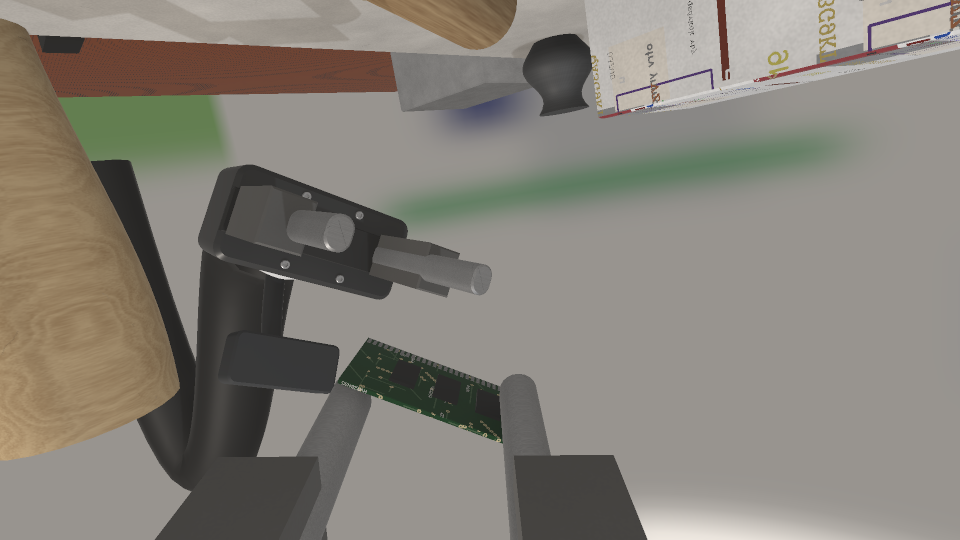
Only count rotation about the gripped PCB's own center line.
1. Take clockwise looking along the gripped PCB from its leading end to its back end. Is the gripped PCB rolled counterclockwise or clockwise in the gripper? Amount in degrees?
counterclockwise, 21°

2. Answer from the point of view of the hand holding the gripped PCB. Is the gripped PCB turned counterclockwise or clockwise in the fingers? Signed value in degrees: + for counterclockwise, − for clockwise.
-21

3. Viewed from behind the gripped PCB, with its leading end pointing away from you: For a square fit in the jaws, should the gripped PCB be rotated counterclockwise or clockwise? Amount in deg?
counterclockwise, 21°
